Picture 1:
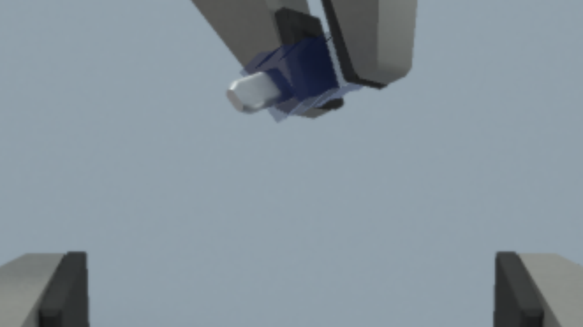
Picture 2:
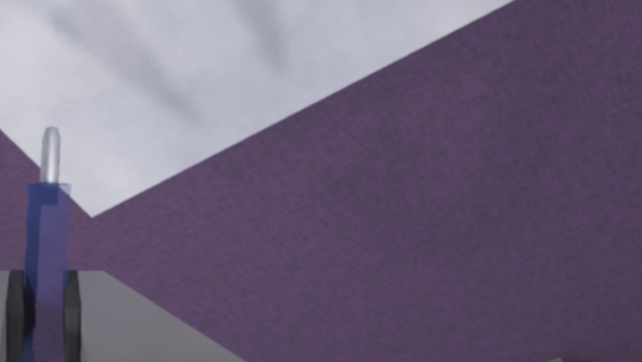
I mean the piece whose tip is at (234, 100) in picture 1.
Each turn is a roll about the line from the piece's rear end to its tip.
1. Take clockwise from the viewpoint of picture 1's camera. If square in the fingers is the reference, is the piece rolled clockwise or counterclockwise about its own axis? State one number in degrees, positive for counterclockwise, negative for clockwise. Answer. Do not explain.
14

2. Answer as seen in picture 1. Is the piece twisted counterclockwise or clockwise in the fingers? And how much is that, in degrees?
14 deg counterclockwise
